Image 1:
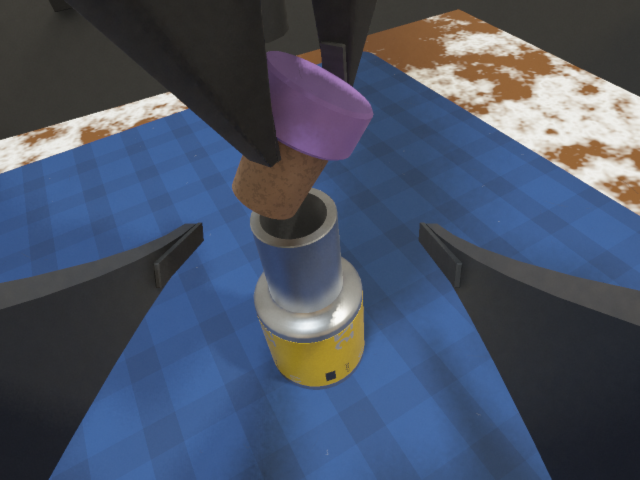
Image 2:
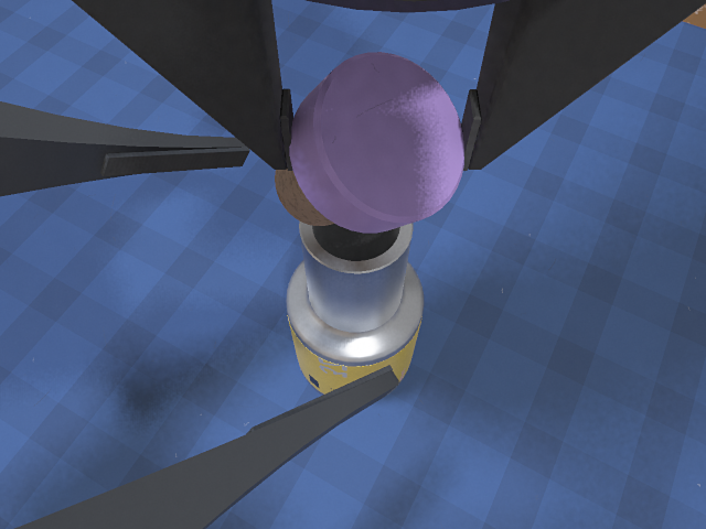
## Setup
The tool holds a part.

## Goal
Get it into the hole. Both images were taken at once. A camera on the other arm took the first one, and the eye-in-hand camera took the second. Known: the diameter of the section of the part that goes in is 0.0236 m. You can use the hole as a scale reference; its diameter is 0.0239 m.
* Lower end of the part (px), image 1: (264, 197)
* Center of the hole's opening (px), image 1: (293, 214)
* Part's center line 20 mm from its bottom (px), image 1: (291, 142)
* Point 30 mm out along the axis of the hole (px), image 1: (279, 141)
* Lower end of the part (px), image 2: (316, 183)
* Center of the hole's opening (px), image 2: (356, 222)
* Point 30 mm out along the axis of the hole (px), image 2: (357, 148)
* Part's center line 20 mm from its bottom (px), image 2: (352, 161)
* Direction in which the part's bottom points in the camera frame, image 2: [-0.45, 0.12, 0.88]
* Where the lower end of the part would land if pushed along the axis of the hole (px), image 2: (319, 218)
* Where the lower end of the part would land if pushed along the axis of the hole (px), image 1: (273, 231)
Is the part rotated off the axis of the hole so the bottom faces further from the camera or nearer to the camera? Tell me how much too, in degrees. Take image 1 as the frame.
6° nearer
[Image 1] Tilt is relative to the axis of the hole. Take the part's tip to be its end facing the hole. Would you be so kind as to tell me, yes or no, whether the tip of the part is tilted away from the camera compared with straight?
No
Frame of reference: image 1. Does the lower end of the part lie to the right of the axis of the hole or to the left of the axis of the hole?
Left
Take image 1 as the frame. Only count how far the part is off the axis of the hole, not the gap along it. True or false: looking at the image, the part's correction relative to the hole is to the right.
True
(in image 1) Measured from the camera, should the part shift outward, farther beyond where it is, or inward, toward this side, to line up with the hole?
Outward
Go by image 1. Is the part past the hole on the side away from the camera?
No
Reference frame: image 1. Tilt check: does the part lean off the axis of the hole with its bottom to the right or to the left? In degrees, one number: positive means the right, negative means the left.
-34
